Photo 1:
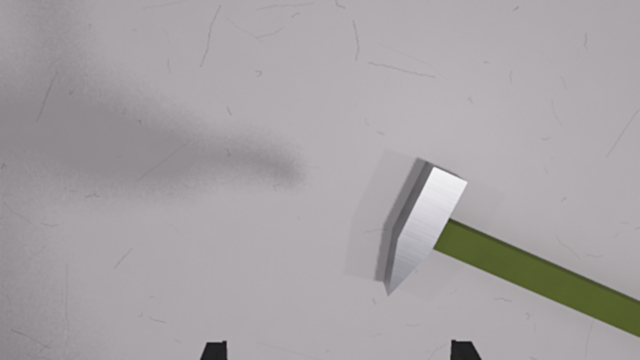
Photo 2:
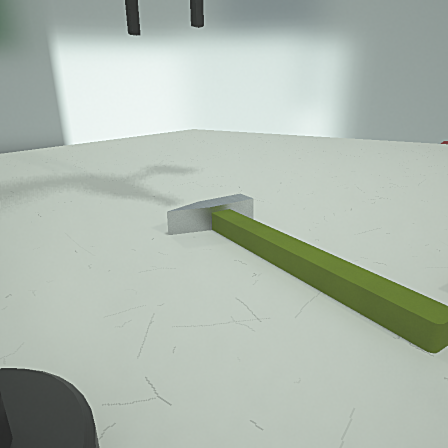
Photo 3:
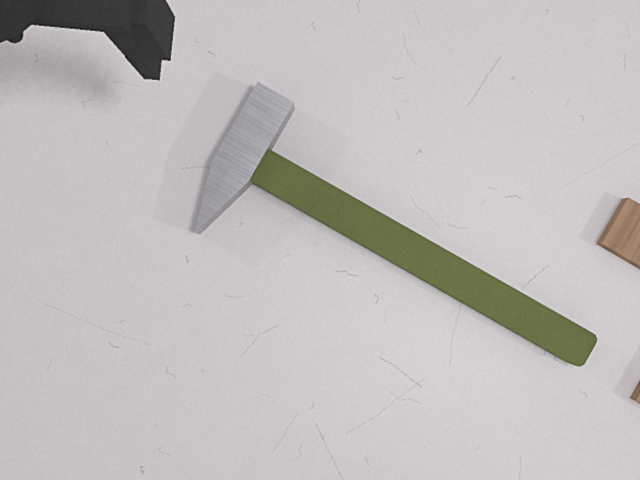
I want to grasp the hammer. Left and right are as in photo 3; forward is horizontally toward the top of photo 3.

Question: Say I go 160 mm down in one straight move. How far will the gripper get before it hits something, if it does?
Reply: All the way
